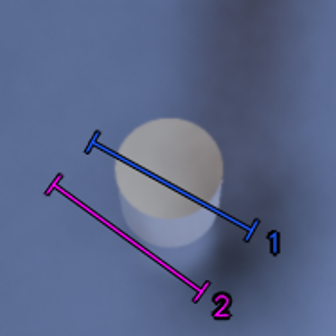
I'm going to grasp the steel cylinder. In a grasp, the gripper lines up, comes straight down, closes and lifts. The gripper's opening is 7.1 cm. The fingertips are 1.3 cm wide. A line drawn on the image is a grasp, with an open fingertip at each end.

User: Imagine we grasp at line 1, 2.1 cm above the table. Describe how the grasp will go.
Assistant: It's held firmly, and lifts cleanly.
